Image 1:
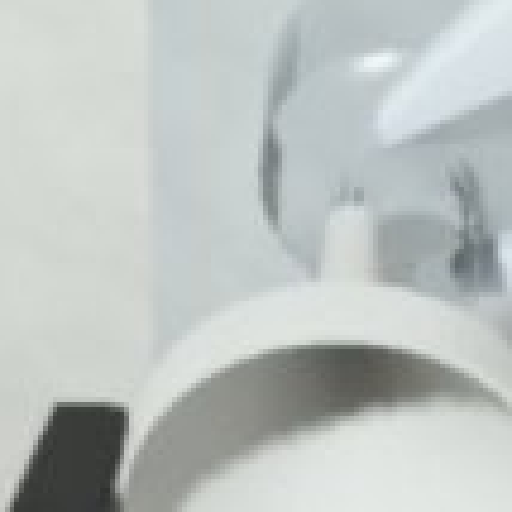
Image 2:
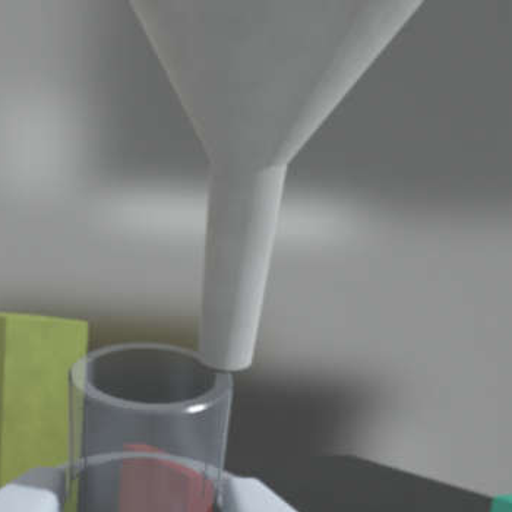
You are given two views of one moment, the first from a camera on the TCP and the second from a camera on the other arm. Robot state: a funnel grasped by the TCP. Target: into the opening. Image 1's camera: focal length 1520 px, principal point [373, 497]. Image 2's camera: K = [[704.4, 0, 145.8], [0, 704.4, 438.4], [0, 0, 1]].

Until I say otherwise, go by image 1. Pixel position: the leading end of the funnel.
[353, 227]

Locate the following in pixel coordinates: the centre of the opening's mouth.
[414, 268]

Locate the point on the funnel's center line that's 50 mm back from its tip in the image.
[346, 436]

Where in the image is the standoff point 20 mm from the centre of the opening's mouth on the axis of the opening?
[421, 343]

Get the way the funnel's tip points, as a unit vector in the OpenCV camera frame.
[0.01, -0.63, 0.78]

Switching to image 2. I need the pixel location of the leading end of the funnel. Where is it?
[224, 359]

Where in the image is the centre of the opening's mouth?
[150, 373]

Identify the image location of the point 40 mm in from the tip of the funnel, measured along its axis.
[263, 37]

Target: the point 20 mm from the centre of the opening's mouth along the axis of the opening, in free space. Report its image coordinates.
[159, 225]

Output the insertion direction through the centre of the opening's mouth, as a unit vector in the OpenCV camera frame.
[-0.05, 0.86, 0.50]

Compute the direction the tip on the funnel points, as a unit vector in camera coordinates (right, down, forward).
[-0.06, 0.88, 0.48]

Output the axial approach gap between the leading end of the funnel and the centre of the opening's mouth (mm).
0.6 mm

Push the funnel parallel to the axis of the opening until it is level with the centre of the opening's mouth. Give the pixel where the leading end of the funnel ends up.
[224, 363]

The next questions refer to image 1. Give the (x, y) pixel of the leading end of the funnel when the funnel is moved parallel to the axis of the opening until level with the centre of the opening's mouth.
[353, 226]

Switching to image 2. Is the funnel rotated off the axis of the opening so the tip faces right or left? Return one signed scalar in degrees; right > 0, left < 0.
-1

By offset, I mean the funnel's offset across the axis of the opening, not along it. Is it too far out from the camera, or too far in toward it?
Too far out from the camera, 5.5 mm.

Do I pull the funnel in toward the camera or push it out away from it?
Pull it in toward the camera, 5.5 mm.

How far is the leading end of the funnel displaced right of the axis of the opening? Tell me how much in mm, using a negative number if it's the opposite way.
10.1

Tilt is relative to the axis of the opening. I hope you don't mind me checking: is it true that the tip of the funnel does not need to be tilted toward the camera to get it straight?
Yes

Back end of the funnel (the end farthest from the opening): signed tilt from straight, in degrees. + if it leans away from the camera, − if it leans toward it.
2°

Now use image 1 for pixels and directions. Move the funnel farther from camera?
Yes
